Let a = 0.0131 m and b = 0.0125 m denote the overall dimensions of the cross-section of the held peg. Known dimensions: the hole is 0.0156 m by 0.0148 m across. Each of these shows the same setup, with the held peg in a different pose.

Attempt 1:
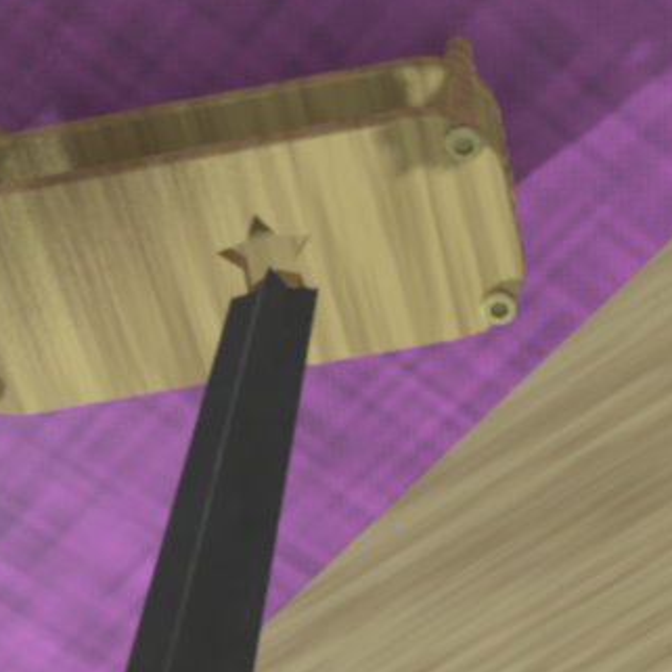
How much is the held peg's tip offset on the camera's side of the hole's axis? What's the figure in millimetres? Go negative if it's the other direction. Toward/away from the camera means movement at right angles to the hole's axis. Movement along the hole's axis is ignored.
2.5

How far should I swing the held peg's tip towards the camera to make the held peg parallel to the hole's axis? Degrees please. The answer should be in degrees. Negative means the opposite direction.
-1

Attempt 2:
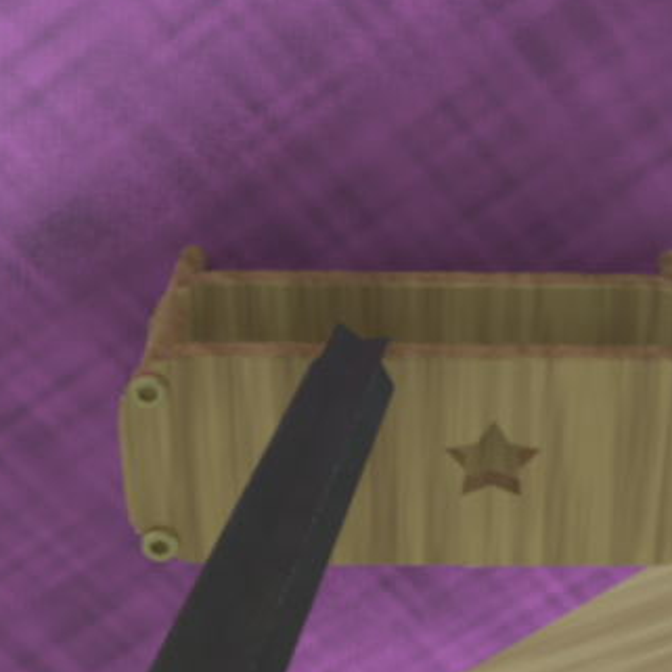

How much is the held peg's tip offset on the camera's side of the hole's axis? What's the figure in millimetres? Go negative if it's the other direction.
23.1

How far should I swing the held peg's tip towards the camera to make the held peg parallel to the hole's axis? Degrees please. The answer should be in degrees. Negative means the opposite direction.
6

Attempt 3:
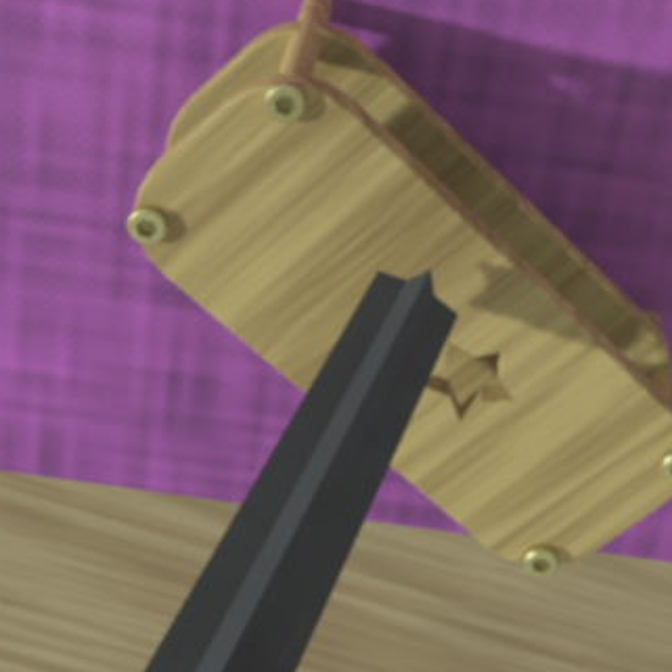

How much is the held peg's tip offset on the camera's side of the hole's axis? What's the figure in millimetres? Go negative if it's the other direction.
20.8

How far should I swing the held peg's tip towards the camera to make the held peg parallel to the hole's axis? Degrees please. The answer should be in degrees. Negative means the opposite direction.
-2

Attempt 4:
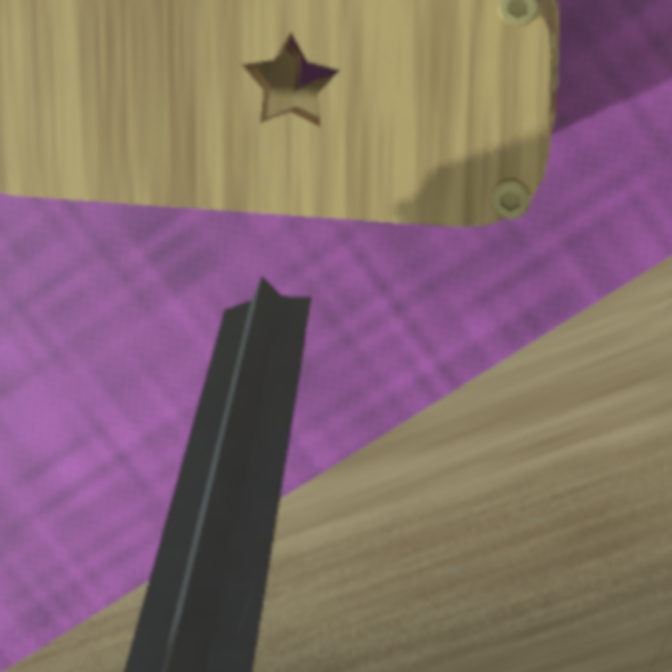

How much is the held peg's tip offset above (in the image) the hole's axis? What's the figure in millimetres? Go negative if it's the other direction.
-31.6

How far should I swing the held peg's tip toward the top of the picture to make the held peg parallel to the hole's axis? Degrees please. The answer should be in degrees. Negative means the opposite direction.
-10
